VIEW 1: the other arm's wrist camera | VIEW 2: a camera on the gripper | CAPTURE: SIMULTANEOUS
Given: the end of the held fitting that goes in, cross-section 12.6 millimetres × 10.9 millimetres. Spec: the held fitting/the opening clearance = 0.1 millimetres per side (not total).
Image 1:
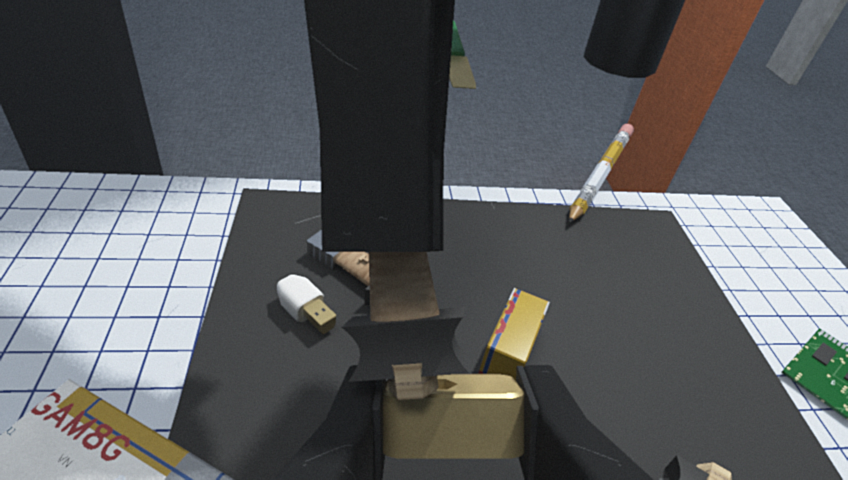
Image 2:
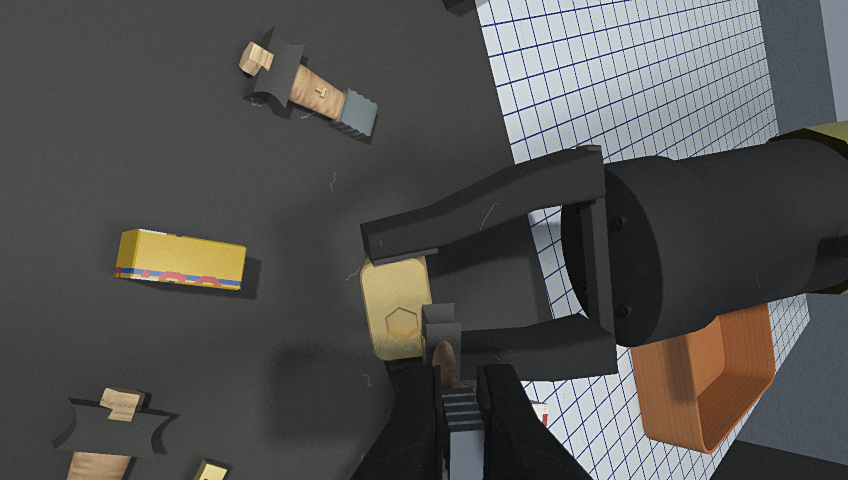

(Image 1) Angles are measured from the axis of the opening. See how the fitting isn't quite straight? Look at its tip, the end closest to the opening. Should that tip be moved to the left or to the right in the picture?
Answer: Left
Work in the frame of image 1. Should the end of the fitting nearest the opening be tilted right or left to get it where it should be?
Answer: left
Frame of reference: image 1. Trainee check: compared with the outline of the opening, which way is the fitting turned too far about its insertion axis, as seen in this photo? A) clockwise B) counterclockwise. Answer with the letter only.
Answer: A
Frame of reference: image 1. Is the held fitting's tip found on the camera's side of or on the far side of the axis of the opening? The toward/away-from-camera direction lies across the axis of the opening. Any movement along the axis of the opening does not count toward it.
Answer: Camera's side
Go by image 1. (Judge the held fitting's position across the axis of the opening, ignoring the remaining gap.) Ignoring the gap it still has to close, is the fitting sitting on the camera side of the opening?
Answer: Yes
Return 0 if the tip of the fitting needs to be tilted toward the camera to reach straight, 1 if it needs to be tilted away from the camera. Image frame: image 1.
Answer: 0
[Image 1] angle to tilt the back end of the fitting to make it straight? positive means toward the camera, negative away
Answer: -6°
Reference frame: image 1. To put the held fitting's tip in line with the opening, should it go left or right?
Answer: Right
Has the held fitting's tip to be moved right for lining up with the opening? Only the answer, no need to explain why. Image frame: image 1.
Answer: Yes
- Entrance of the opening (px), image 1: (434, 384)
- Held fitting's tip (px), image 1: (413, 391)
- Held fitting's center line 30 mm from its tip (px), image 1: (399, 273)
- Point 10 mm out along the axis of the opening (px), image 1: (434, 347)
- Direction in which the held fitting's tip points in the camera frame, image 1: [0.12, 0.99, 0.09]
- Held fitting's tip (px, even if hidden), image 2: (435, 335)
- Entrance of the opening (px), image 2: (402, 324)
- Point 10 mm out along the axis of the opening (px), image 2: (400, 335)
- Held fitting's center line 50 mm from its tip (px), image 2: (460, 430)
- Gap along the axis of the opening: 1.1 mm
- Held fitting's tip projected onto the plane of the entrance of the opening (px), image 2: (435, 334)
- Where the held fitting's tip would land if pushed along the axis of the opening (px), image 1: (413, 395)
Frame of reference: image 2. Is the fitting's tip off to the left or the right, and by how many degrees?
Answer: The left, 7°
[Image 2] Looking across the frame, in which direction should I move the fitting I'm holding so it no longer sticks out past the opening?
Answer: To the left.
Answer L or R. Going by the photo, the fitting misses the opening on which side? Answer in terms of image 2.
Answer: R
